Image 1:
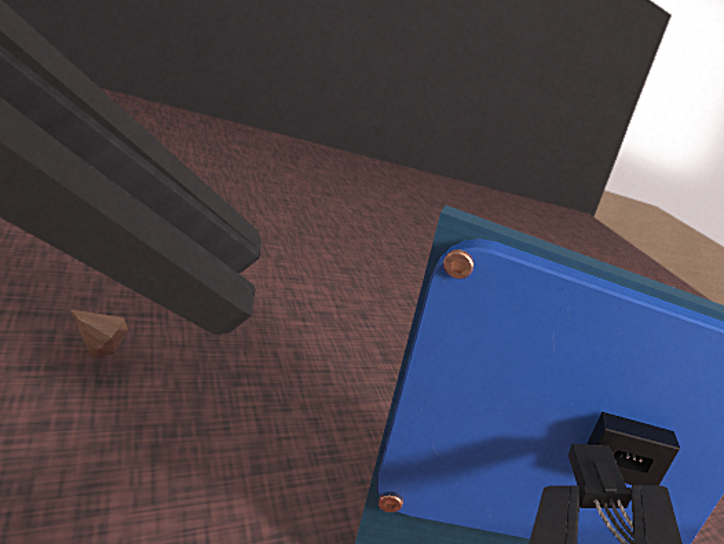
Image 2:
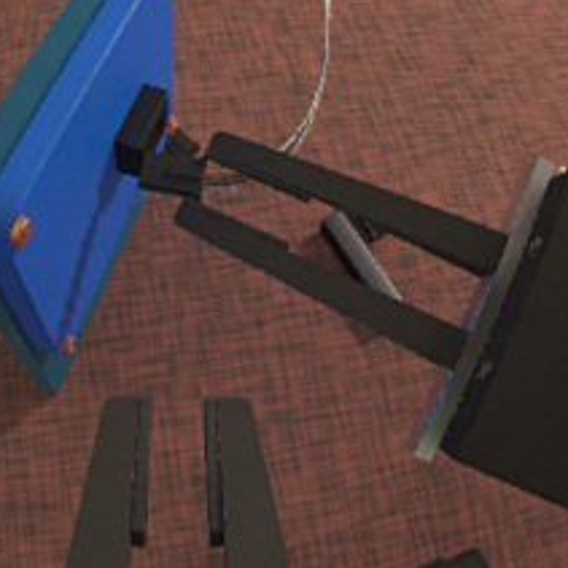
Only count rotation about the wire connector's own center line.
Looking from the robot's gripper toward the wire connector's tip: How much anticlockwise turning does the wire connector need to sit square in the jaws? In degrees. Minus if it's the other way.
17.2
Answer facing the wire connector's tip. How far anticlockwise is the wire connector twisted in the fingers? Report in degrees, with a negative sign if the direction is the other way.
17.2
